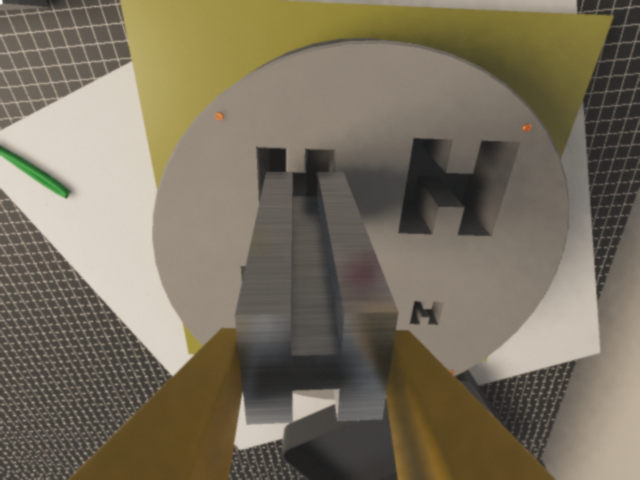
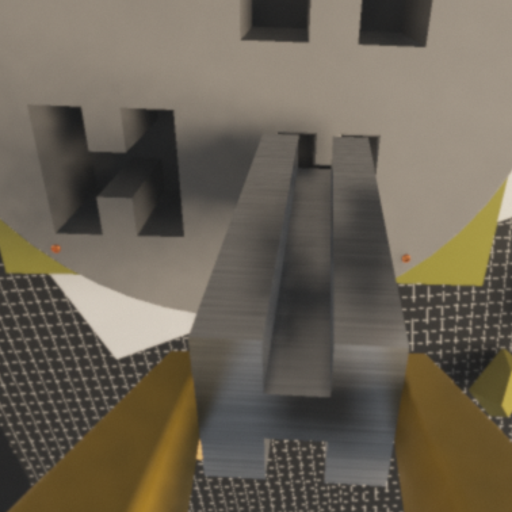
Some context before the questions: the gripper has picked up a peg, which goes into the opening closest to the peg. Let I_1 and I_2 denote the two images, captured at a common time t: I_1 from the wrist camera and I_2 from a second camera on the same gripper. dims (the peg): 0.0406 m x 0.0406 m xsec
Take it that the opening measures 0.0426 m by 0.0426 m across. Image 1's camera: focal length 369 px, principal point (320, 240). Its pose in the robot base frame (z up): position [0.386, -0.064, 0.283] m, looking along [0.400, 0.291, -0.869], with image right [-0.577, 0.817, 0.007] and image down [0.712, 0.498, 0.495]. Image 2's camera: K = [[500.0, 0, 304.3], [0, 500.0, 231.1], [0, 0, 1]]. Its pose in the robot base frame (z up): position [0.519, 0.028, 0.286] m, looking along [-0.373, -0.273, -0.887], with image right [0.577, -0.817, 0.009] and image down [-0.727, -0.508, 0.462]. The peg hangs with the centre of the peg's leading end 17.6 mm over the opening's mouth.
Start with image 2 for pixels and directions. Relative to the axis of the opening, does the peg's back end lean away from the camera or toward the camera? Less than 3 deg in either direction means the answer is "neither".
neither
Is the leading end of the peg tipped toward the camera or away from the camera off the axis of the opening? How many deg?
toward, 2 deg
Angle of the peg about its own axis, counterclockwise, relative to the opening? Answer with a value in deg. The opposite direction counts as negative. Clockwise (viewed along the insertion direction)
1
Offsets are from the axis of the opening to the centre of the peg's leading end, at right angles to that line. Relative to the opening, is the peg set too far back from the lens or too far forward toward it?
Too far forward toward the lens, 6.8 mm.
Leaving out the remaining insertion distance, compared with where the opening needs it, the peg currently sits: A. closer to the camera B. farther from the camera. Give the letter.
A
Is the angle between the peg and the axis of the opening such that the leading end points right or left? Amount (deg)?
right, 3 deg
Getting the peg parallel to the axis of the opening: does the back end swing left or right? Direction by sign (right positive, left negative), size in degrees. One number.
3
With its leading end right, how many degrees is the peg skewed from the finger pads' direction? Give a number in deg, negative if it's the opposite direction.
3
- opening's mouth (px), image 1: (296, 185)
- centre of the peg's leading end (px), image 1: (304, 207)
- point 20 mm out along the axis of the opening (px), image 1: (294, 199)
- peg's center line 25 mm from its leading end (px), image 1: (306, 227)
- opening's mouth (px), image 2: (325, 182)
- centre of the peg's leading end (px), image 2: (313, 184)
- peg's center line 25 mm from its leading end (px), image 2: (311, 212)
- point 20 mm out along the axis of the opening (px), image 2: (327, 200)
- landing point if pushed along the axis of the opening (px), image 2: (312, 168)
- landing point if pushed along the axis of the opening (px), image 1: (305, 195)
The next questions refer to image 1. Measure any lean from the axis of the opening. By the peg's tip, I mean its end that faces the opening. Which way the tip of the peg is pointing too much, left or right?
It points too much to the left.
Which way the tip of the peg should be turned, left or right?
It should be turned to the right.
